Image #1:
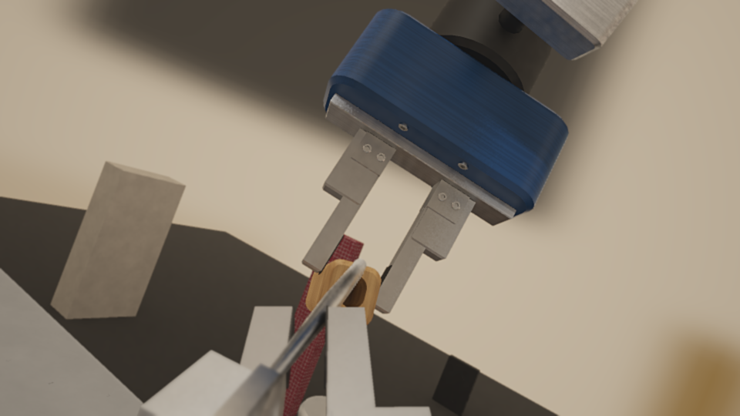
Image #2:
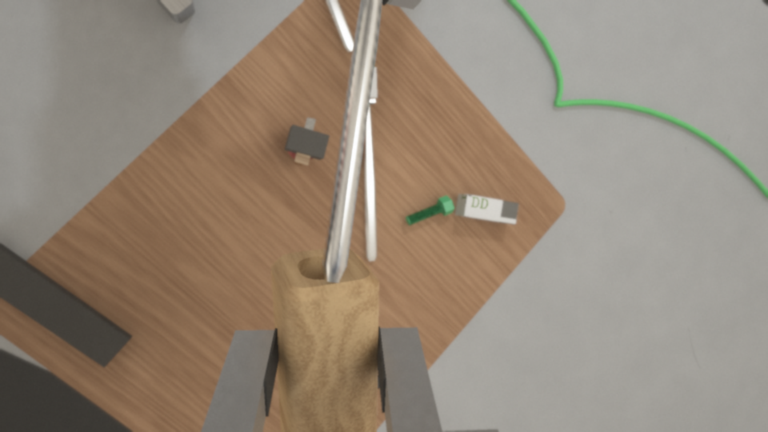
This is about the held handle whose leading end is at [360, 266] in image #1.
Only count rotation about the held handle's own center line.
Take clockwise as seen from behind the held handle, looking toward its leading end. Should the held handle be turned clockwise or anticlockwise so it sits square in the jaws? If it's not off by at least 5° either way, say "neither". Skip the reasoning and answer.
anticlockwise

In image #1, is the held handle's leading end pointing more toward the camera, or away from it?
away

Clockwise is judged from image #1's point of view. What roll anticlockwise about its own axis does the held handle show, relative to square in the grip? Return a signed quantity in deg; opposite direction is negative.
-22.0

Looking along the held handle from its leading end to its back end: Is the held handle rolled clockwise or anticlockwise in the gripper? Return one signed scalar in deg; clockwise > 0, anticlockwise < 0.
-22.0
